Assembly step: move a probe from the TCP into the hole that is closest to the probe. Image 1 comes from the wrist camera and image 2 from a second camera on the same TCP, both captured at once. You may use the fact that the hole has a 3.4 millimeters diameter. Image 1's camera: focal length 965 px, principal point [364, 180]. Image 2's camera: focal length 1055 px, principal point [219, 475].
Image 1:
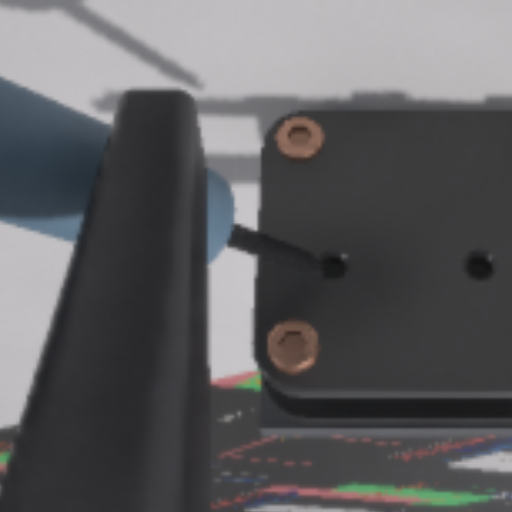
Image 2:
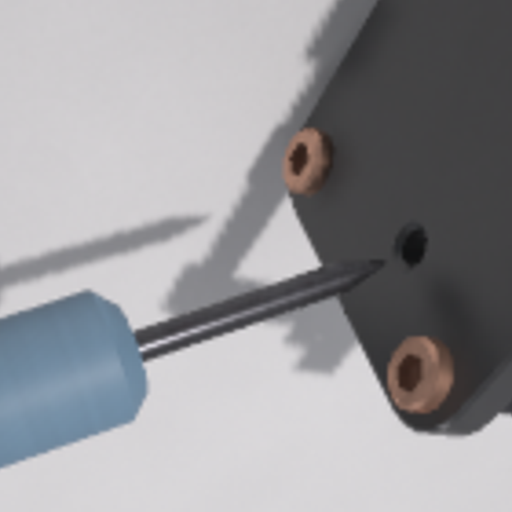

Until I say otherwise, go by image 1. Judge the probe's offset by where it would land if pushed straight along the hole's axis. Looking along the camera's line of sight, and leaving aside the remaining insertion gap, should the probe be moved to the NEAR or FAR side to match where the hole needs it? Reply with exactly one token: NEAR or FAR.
FAR
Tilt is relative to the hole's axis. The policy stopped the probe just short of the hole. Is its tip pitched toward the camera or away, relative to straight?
Its tip is pitched away from the camera.
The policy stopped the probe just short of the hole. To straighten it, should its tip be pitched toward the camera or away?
Its tip should be pitched toward the camera.
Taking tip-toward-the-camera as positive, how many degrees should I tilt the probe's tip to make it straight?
3 degrees
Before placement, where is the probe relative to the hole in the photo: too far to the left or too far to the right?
It's too far to the left.
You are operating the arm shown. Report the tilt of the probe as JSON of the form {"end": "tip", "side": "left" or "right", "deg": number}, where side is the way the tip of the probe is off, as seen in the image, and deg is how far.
{"end": "tip", "side": "right", "deg": 31}
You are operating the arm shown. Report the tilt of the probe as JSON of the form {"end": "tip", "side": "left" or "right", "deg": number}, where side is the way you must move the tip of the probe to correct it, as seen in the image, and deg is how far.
{"end": "tip", "side": "left", "deg": 31}
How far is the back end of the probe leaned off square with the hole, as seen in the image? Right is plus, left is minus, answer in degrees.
-31°
